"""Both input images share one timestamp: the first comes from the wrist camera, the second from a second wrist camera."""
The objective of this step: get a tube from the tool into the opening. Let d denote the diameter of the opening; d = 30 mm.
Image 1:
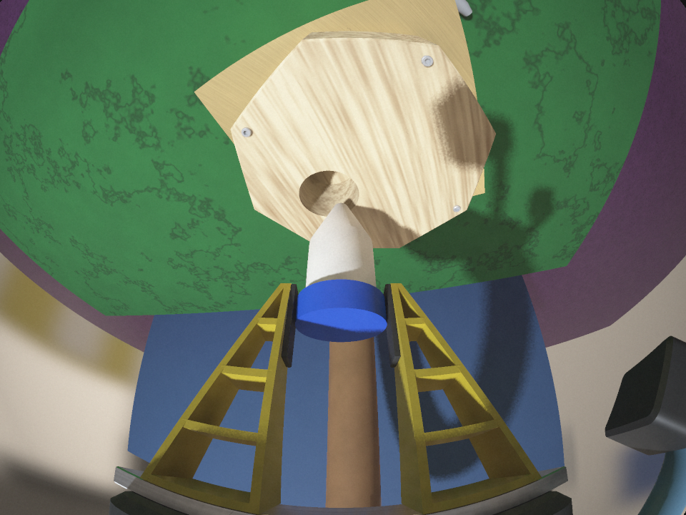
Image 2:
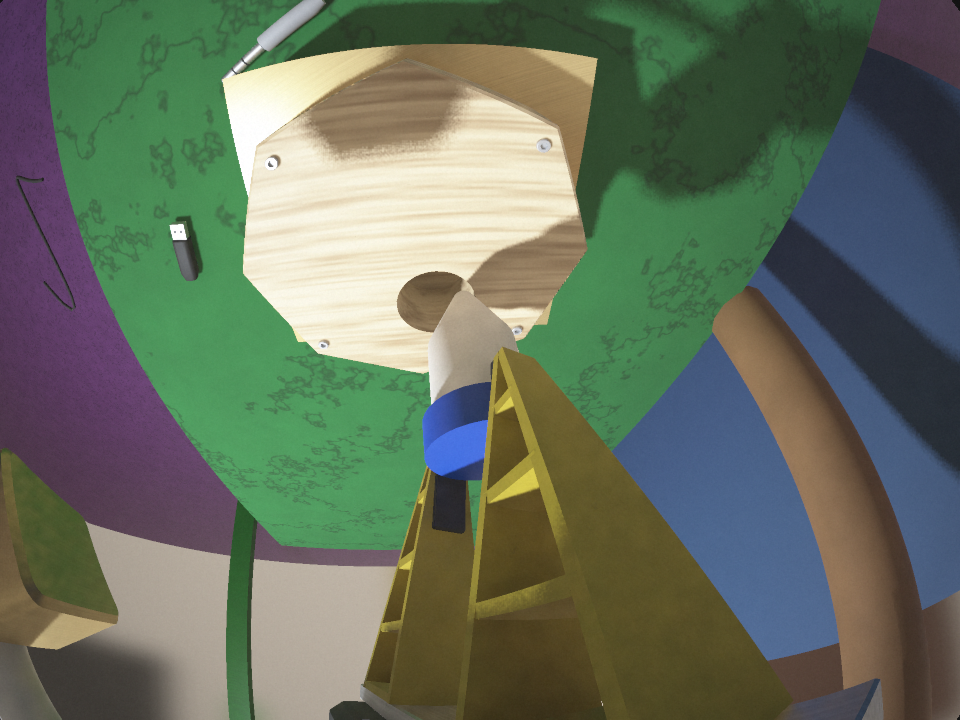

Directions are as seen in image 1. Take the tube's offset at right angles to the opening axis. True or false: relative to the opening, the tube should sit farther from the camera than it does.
False
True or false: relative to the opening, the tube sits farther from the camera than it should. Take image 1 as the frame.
True
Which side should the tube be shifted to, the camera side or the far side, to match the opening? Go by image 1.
The camera side, 8.4 mm.
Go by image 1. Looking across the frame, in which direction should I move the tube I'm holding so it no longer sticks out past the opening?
To the left.
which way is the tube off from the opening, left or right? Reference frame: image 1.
right
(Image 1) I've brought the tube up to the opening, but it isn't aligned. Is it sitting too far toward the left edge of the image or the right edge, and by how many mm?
The right edge, 6.2 mm
